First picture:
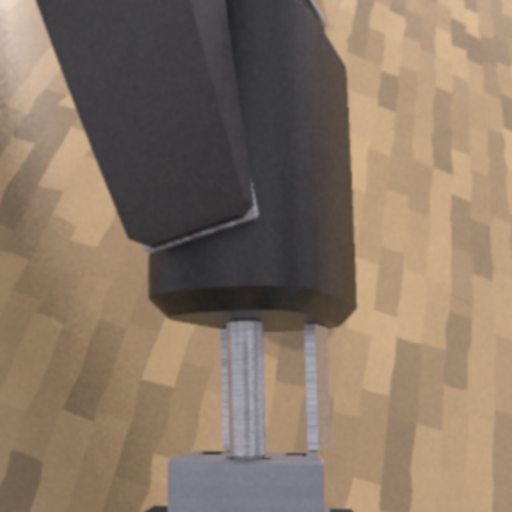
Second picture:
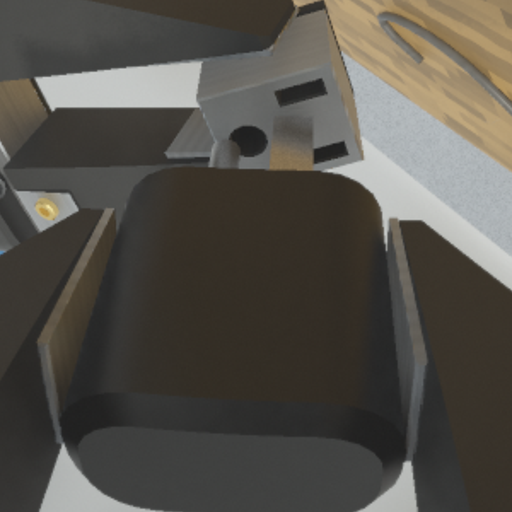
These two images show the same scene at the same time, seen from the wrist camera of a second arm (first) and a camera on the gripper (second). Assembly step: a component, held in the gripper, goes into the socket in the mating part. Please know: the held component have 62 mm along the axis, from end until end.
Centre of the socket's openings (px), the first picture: (251, 455)
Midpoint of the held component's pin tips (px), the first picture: (264, 453)
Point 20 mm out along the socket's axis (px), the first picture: (253, 317)
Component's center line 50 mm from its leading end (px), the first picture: (258, 106)
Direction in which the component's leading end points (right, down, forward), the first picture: [0.03, 0.99, -0.12]
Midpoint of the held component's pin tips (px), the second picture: (262, 150)
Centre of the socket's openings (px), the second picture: (282, 132)
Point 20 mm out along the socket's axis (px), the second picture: (283, 212)
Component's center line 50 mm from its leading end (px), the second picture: (237, 395)
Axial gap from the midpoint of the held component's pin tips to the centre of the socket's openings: 1 mm
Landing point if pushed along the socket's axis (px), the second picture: (262, 148)
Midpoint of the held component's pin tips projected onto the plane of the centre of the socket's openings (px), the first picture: (264, 457)
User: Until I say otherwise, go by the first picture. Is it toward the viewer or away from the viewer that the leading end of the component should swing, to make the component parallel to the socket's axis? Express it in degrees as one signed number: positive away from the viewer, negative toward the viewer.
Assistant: -2
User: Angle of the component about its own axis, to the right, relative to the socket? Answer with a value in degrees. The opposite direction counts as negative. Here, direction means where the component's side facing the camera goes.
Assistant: -18
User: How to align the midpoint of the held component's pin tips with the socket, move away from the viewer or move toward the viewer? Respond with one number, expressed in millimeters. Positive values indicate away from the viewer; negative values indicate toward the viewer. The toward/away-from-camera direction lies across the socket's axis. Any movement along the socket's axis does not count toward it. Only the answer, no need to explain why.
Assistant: 4
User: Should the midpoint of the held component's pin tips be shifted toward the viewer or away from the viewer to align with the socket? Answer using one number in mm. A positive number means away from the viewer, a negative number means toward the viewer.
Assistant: 4
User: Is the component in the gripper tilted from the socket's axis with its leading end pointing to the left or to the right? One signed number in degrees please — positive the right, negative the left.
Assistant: 2
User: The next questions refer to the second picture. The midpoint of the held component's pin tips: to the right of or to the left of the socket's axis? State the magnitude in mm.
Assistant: Left, 3 mm
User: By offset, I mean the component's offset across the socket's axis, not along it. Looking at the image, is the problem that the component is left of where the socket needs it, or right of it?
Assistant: It's left of it.
